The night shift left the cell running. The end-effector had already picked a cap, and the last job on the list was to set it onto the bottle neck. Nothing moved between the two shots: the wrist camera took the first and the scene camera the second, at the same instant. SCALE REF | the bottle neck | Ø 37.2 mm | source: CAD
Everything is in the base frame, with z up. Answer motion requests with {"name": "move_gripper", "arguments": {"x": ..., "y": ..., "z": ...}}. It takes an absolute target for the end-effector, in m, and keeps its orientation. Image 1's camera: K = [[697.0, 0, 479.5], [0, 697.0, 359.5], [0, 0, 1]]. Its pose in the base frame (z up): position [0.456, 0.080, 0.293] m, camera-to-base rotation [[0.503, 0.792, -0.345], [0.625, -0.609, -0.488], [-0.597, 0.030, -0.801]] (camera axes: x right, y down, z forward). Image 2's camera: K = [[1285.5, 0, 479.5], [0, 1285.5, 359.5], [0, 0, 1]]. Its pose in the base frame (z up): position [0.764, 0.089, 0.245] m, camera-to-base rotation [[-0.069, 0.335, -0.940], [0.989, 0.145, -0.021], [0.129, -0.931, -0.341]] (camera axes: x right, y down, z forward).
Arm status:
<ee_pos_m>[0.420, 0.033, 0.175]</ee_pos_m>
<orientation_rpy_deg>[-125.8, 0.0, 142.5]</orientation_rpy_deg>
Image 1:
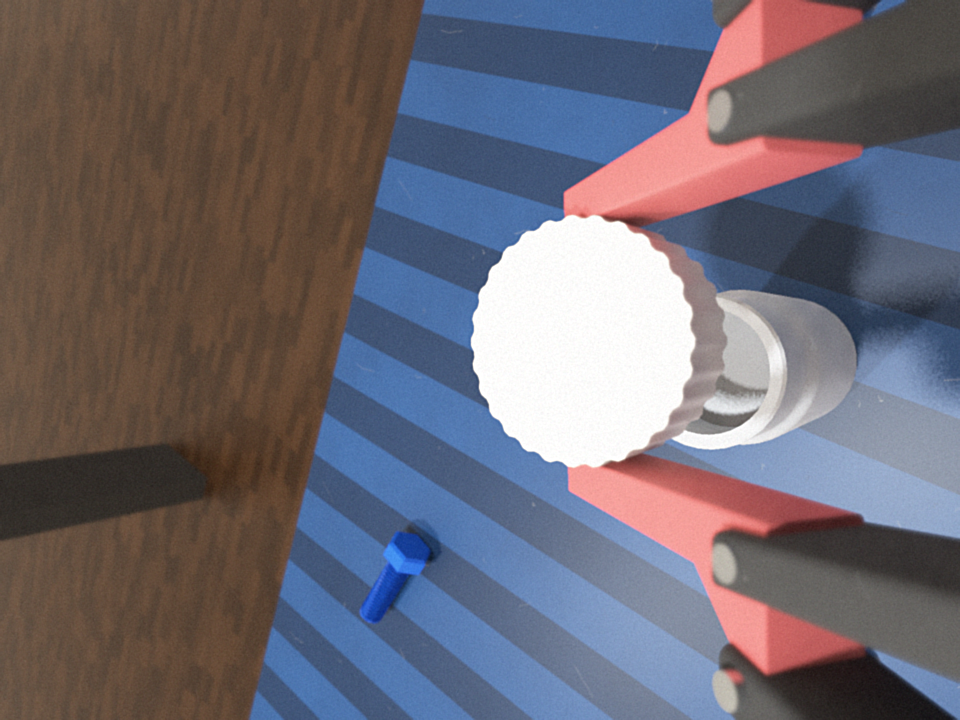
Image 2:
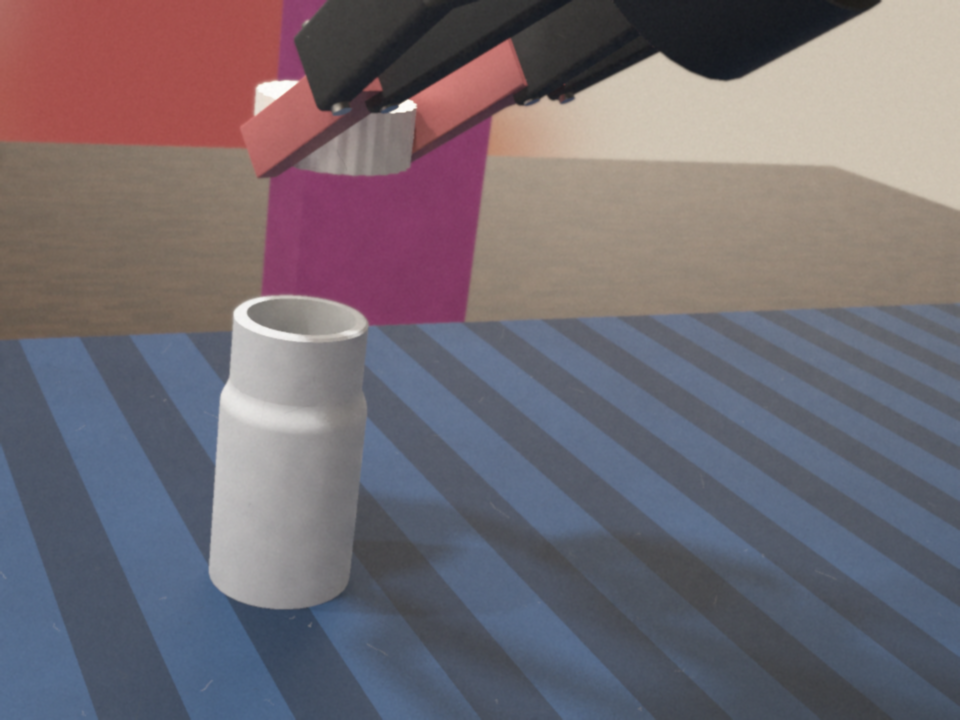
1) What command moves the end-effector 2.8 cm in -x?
{"name": "move_gripper", "arguments": {"x": 0.392, "y": 0.033, "z": 0.175}}

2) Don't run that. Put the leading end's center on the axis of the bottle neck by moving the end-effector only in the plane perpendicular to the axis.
{"name": "move_gripper", "arguments": {"x": 0.427, "y": 0.030, "z": 0.175}}
